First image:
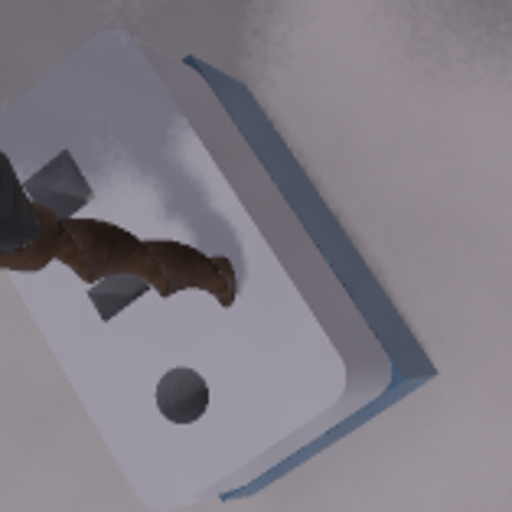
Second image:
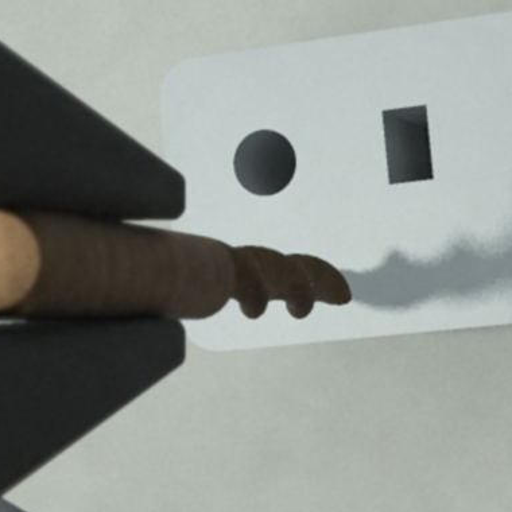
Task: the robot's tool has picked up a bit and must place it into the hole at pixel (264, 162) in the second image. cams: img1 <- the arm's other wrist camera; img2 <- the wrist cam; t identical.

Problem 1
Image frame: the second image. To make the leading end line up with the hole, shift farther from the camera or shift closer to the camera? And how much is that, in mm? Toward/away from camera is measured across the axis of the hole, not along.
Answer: 12.8 mm farther
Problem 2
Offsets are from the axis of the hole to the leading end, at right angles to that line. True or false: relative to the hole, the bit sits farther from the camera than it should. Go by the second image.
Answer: False
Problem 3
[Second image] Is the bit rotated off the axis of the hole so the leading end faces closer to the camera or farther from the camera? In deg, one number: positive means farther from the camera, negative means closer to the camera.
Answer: 4
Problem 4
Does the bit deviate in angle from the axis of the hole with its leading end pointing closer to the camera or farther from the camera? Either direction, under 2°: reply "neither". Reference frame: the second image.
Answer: farther
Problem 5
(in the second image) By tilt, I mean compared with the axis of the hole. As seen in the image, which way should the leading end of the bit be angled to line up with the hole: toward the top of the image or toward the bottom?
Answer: top
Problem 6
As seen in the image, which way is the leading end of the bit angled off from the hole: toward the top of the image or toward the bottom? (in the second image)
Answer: bottom
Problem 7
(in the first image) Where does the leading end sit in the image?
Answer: (225, 282)
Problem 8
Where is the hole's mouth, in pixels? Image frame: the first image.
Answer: (182, 395)
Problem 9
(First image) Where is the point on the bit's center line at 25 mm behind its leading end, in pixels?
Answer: (149, 265)
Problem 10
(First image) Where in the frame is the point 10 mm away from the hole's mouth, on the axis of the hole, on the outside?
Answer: (157, 398)
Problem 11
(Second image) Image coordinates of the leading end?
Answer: (323, 288)
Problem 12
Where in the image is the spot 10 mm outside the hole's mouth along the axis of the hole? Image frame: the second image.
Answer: (239, 157)
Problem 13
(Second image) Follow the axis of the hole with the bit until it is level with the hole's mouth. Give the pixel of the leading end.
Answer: (340, 287)
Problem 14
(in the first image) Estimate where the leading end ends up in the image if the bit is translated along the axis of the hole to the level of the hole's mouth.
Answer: (241, 284)
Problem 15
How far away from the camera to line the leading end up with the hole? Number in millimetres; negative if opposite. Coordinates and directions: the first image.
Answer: 10.5
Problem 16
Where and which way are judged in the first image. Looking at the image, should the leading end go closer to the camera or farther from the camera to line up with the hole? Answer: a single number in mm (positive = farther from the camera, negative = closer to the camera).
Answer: 10.5
